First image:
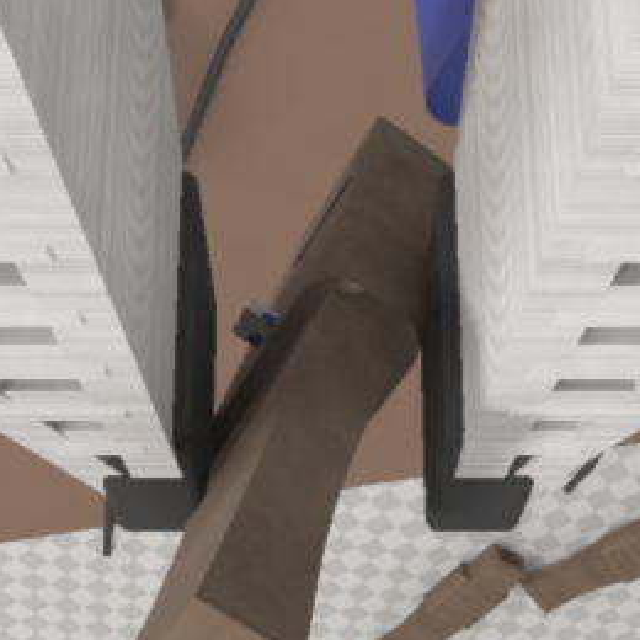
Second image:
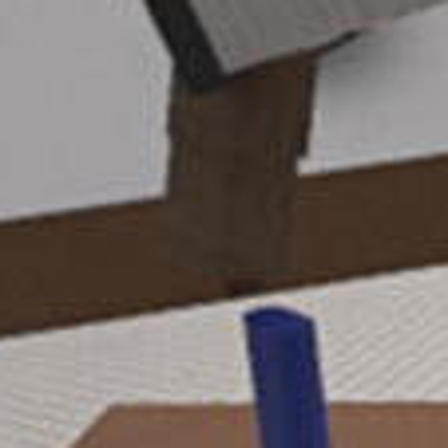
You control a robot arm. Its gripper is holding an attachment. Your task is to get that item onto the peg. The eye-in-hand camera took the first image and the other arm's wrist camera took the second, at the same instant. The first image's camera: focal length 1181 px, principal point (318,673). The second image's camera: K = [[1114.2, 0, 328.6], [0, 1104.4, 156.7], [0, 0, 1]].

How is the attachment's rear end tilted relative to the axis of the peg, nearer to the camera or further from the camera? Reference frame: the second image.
further

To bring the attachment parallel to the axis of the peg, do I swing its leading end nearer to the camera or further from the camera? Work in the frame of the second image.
further

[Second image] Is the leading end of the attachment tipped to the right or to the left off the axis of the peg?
left

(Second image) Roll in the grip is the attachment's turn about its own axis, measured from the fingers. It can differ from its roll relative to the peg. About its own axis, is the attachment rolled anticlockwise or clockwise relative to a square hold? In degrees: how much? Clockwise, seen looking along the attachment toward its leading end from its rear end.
31 deg clockwise

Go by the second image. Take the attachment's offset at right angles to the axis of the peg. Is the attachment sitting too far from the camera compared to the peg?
Yes

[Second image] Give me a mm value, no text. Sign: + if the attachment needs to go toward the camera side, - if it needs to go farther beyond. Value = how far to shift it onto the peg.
12.4

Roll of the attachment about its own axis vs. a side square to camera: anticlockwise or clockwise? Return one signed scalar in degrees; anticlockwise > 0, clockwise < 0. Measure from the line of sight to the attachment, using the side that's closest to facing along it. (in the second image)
+29

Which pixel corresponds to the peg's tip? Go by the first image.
(470,73)

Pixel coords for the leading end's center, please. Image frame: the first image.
(380,210)

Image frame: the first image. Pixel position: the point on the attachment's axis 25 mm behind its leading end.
(326,341)

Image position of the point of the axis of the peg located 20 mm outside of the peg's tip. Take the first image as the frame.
(491,201)

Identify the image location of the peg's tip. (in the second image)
(277,318)

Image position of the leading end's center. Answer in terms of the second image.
(221,264)

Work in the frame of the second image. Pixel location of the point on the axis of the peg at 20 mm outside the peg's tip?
(253,135)

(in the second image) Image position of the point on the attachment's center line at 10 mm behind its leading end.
(230,179)

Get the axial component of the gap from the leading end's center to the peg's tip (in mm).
3.2

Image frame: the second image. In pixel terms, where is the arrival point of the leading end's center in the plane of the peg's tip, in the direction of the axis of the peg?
(224,289)

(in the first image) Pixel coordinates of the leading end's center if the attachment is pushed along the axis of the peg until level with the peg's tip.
(379,191)

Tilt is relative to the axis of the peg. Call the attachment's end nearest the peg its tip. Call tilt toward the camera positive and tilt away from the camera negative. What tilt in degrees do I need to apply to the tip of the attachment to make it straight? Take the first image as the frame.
+11°
